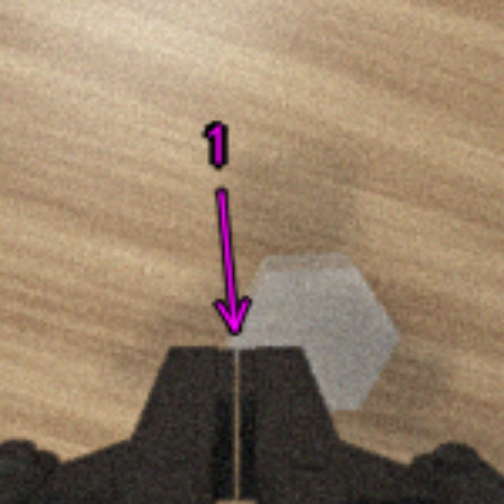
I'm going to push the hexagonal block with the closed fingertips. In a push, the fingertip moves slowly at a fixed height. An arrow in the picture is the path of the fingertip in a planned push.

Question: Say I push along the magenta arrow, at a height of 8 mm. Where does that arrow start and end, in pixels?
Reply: From [221, 191] to [235, 329]

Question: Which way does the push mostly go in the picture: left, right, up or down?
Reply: down

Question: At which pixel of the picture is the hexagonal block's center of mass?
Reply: [311, 332]

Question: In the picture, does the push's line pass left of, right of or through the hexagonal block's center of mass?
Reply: Left of it

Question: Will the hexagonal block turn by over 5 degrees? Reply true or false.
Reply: true
